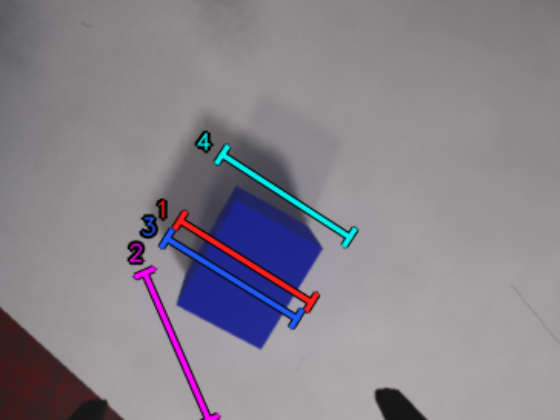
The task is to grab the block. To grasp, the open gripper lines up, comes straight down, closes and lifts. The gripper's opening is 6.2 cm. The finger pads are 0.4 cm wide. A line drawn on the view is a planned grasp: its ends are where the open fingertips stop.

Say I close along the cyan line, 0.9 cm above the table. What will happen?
The fingers miss it, and close on air.
